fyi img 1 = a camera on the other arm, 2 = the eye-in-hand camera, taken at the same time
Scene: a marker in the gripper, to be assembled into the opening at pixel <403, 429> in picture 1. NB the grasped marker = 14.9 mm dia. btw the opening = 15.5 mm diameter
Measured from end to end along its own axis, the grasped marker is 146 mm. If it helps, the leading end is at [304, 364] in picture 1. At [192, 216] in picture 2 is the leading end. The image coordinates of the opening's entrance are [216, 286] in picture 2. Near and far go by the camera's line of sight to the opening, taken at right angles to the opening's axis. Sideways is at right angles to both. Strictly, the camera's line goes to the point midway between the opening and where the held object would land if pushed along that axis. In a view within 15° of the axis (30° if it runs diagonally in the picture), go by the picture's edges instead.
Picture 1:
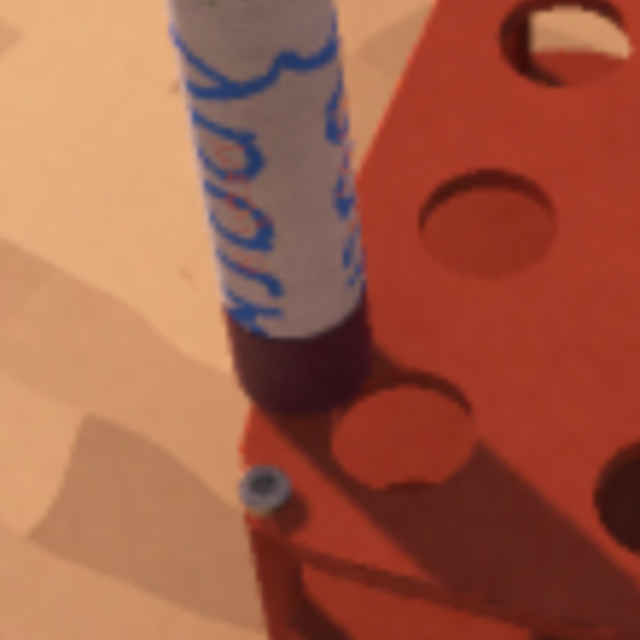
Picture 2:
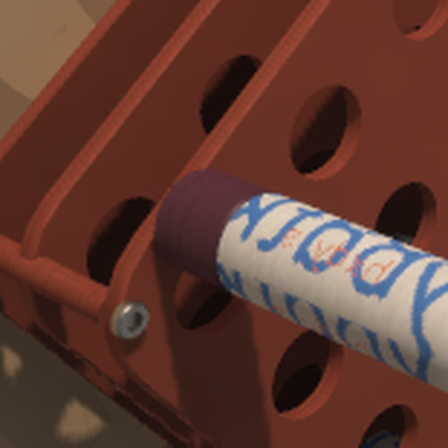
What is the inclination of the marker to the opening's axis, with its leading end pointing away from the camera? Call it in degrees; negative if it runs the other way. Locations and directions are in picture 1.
0
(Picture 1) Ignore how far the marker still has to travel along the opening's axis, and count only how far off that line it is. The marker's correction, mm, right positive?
9.4 mm
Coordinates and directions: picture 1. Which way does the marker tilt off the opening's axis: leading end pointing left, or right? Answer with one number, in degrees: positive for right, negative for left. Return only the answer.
0
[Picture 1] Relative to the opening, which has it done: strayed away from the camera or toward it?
away
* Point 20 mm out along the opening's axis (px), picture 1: [392, 312]
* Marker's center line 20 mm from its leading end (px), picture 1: [286, 245]
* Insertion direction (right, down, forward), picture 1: [0.05, 0.56, 0.83]
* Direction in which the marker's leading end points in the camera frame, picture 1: [0.05, 0.56, 0.83]
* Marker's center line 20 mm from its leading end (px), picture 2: [285, 256]
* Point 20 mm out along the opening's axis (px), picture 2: [308, 328]
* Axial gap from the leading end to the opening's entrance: 0.2 mm
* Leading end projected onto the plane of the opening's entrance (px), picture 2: [191, 216]
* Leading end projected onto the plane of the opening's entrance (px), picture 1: [304, 365]
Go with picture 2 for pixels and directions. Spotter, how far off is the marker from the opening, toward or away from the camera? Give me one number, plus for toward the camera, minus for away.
+11.2 mm
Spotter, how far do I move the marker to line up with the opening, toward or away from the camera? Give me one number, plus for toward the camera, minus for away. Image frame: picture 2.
-11.2 mm
